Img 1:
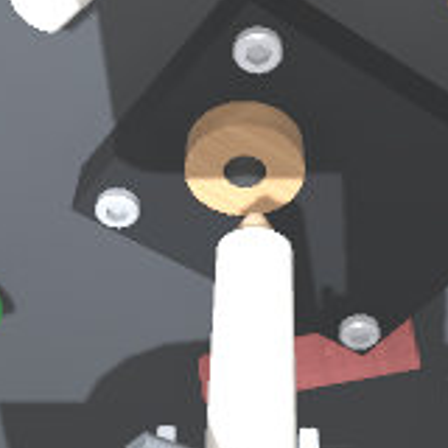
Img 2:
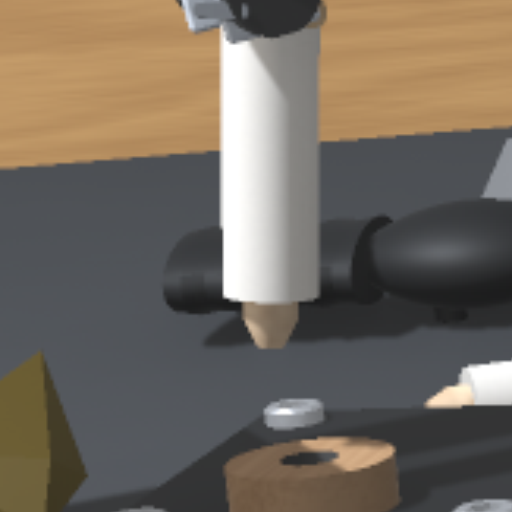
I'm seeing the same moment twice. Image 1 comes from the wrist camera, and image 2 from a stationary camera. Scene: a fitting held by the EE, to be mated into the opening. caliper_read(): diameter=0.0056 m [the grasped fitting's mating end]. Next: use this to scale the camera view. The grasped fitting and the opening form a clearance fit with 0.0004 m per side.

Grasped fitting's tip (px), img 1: [255, 219]
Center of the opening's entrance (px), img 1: [244, 171]
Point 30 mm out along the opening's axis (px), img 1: [242, 344]
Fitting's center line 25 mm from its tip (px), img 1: [252, 398]
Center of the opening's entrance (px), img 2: [309, 458]
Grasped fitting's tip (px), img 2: [270, 346]
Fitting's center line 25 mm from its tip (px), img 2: [270, 100]
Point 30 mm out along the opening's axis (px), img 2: [276, 169]
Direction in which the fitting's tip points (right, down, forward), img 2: [-0.03, 0.96, 0.27]
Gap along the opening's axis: 11.9 mm
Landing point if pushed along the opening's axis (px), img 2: [284, 459]
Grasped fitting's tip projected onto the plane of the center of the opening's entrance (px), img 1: [255, 159]

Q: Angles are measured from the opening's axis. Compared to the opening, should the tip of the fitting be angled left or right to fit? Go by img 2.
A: Right.

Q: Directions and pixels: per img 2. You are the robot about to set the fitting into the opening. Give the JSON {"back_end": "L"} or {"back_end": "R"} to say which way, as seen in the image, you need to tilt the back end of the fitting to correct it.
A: {"back_end": "L"}

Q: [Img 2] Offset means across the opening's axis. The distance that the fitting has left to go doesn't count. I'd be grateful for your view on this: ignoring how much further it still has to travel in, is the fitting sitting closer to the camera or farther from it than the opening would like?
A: farther

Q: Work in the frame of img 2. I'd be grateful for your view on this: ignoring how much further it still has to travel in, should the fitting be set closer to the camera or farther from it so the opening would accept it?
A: closer

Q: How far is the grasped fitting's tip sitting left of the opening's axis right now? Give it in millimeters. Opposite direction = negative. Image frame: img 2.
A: 2.6

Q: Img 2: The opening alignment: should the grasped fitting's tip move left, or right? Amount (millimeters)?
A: Right, 2.6 mm

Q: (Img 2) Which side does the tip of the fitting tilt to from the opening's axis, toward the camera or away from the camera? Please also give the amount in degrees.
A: Toward, 1.0°

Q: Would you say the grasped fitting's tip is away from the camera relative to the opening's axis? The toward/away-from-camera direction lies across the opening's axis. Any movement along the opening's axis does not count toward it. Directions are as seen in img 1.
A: No

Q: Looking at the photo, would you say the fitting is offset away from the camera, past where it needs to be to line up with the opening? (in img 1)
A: No
